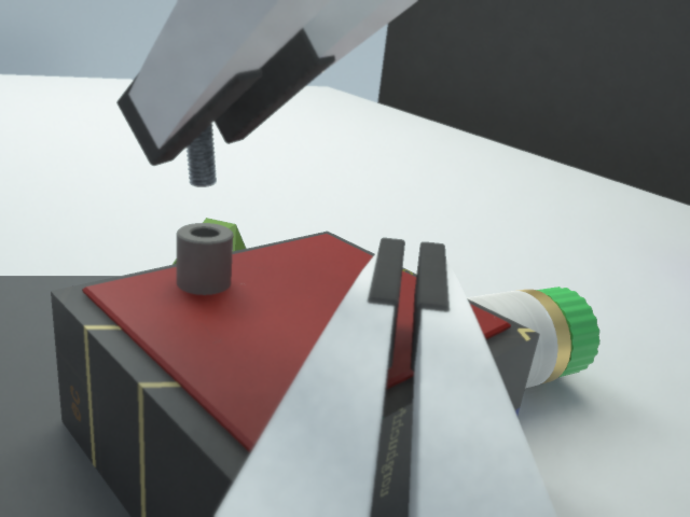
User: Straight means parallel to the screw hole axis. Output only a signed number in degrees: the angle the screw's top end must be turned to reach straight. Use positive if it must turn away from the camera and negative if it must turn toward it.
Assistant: 4.1
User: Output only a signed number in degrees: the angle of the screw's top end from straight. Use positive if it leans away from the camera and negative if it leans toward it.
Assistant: -4.1
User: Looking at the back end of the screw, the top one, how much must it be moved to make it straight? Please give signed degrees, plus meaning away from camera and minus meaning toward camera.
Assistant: +4.1°
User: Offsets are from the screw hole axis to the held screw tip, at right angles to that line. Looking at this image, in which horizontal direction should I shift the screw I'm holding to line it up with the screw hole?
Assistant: To the right.
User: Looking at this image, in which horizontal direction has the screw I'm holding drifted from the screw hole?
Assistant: To the left.
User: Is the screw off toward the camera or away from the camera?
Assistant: toward the camera
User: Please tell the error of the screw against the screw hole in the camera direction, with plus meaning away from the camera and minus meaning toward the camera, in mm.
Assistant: -12.1 mm
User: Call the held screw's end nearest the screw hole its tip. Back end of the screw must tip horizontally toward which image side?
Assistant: Right
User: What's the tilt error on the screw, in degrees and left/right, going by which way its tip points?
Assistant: 5.3° right
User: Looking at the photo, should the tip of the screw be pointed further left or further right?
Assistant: It should be pointed further left.
